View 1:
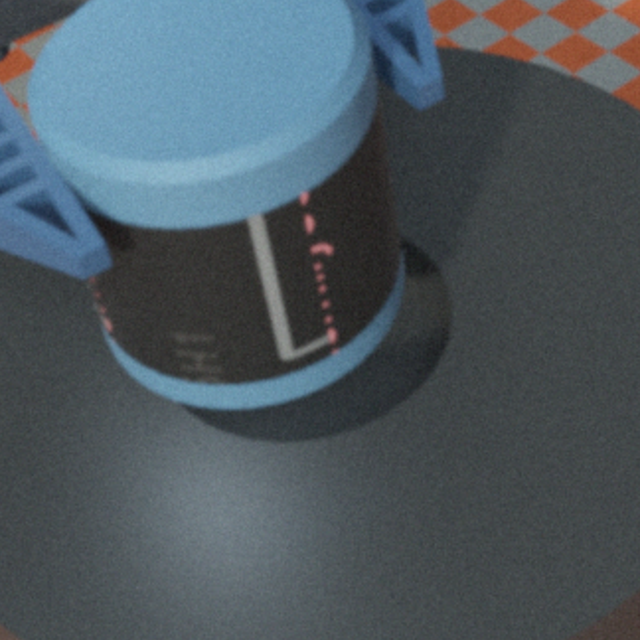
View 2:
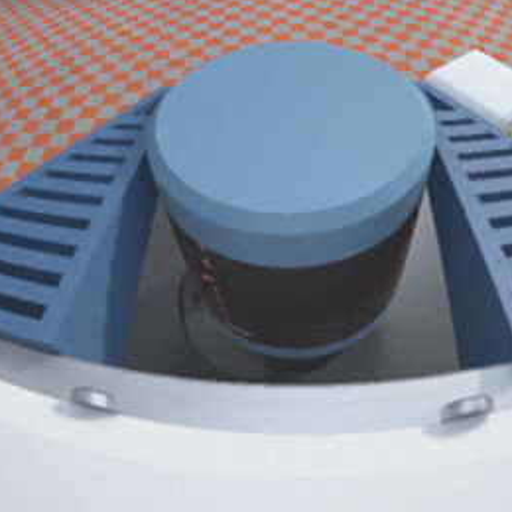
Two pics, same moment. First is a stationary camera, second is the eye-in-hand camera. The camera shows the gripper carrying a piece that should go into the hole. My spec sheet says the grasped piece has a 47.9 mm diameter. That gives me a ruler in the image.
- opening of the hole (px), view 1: (303, 322)
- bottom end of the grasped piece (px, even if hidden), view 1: (254, 295)
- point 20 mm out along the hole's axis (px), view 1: (283, 236)
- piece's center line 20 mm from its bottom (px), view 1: (232, 205)
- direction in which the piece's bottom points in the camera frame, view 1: [0.14, 0.73, 0.67]
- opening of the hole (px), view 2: (271, 292)
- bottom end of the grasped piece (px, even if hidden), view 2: (297, 269)
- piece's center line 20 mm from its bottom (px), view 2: (294, 220)
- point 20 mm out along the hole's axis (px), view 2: (264, 253)
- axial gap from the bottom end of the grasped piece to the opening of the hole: 12 mm
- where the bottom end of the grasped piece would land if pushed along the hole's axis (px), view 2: (298, 291)
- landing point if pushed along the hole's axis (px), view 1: (267, 344)
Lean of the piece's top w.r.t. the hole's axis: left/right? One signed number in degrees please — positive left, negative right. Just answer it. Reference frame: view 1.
0
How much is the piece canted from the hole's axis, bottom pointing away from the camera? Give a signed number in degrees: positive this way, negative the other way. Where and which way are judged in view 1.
1
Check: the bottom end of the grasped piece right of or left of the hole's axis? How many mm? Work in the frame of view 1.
7 mm left
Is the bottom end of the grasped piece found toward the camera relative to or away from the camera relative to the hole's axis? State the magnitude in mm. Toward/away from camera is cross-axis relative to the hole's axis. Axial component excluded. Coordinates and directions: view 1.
3 mm toward
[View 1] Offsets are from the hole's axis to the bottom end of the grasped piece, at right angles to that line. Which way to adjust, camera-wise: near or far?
Far.
